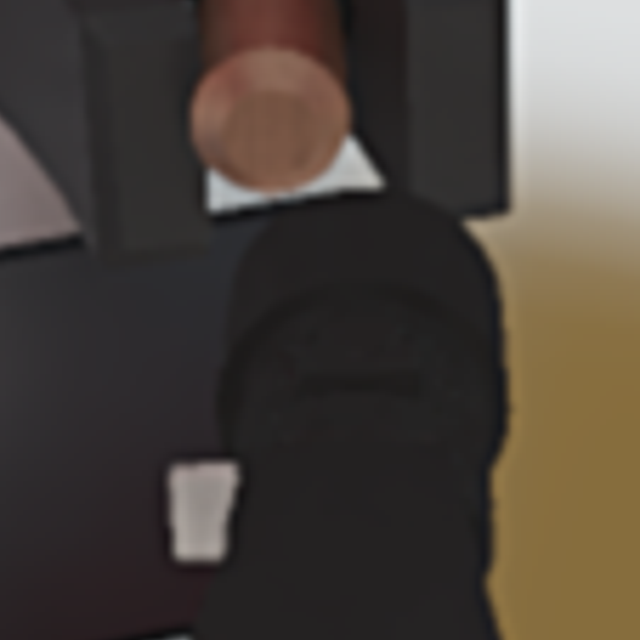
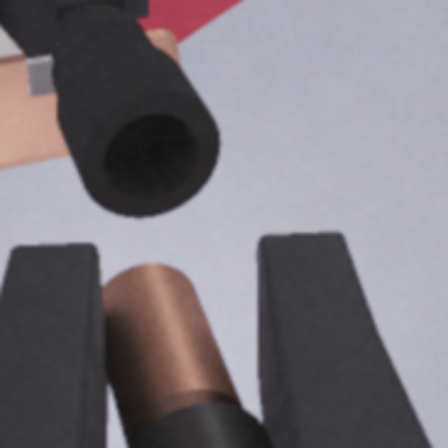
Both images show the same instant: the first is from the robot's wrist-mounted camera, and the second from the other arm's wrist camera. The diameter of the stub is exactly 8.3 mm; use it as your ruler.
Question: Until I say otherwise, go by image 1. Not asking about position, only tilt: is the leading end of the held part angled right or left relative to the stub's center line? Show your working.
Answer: Leading end at [366, 309]
20 mm back along its center line: [360, 524]
If it were straight, that would be at [385, 525]
The difference has a component of 25.1 px left
At about 24.31 px/mm, that's 25.1 / 24.31 = 1.0 mm
Its tail end leans asin(1.0 / 20) = 3° that way, so its leading end points right
Final answer: Right
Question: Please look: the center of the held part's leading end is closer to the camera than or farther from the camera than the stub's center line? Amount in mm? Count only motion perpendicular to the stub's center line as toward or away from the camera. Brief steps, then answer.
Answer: Image 1: leading end at [366, 309], stub at [270, 134]
Image 2: leading end at [151, 157], stub at [140, 295]
Let g be the gap along the axis, d the offset away from image 1's camera, and s the offset to the right in image 1
s ≈ 4.3 mm
In image 1 it looks 8.4 mm out along the axis: 0.39 g + 0.92 d - 0.04 s = 8.4
In image 2 it looks 10.9 mm out along the axis: 0.63 g + 0.76 d - 0.18 s = 10.9
Solving: g = 14.9 mm, d = 3.0 mm
Final answer: Farther, 3.0 mm
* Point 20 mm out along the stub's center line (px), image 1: [274, 305]
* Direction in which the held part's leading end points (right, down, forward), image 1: [-0.02, -0.44, 0.90]
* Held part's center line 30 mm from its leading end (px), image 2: [79, 22]
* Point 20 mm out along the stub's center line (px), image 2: [95, 163]
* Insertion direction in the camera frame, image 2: [0.25, 0.42, -0.87]
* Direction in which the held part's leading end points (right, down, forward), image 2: [0.30, 0.41, -0.86]
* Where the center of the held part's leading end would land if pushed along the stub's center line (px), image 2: [193, 255]
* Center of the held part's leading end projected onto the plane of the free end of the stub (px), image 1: [355, 182]
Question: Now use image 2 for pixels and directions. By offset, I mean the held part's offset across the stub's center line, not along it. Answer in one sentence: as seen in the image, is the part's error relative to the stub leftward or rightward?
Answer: Its error is rightward.
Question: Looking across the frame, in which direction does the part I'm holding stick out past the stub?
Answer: To the right.
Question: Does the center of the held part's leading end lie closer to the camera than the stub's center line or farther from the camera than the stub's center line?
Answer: Closer
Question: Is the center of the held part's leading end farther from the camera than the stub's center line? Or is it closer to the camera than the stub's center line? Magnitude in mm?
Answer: Closer, 1.7 mm
